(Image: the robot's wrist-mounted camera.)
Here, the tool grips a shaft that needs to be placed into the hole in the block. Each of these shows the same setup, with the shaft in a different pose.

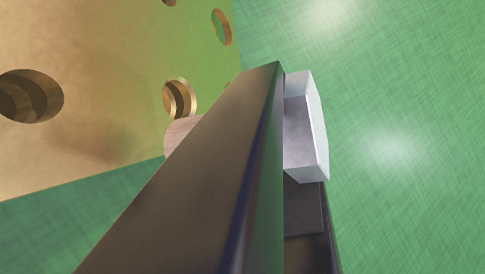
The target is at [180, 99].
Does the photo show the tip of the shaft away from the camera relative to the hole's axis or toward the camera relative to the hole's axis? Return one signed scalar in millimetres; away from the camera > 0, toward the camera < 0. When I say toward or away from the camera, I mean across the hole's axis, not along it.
-27
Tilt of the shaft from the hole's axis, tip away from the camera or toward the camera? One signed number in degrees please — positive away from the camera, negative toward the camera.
0
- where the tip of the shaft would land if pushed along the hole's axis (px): [146, 151]

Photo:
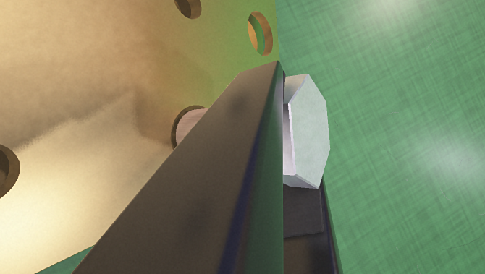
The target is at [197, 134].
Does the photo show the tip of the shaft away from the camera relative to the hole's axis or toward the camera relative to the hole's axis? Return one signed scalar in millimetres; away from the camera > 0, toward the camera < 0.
0
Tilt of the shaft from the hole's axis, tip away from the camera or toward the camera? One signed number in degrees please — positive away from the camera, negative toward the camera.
0
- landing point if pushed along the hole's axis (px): [197, 133]
